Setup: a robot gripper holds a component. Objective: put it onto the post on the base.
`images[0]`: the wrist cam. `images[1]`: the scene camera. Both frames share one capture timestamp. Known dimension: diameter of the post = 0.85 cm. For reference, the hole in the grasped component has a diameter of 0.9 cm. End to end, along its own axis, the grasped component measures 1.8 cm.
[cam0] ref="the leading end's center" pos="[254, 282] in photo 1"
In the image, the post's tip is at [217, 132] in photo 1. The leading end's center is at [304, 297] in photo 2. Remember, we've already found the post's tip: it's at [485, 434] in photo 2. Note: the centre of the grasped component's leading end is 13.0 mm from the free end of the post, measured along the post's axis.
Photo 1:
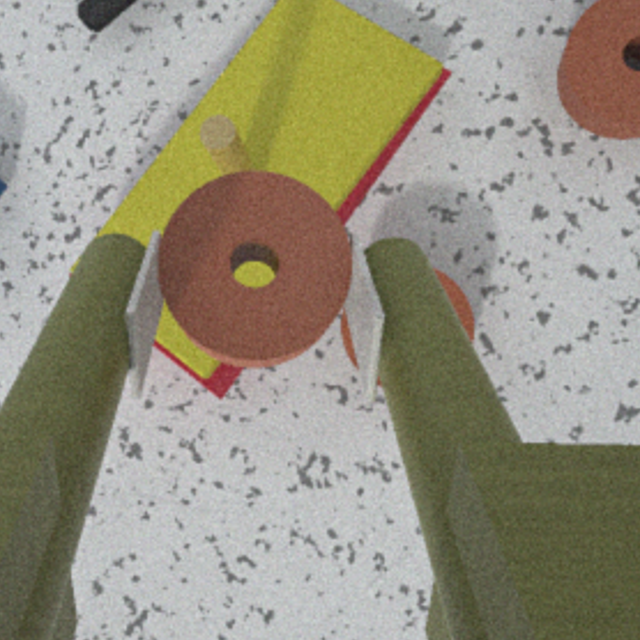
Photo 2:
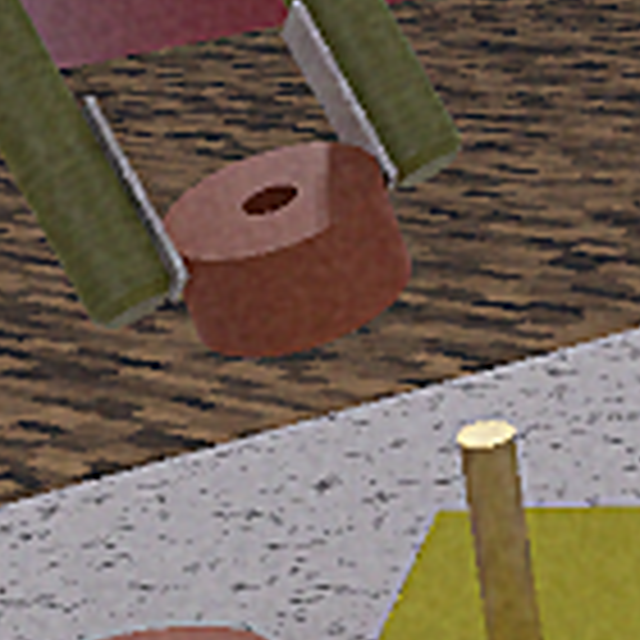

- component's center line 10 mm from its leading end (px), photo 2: [285, 243]
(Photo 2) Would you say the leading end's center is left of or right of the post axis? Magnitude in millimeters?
left, 24.3 mm
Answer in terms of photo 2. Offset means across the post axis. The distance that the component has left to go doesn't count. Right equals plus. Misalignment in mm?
-24.3 mm
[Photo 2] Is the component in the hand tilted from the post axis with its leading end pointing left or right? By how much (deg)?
right, 9°
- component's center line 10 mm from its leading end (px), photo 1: [254, 272]
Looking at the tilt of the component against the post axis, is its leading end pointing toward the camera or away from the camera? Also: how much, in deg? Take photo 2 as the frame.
away, 4°
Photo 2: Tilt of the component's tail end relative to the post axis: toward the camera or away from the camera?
toward
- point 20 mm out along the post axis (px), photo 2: [468, 313]
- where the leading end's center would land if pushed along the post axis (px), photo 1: [263, 293]
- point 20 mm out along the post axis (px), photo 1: [196, 94]
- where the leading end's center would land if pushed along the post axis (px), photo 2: [316, 372]
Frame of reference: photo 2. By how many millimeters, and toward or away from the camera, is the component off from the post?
32.1 mm away from the camera.
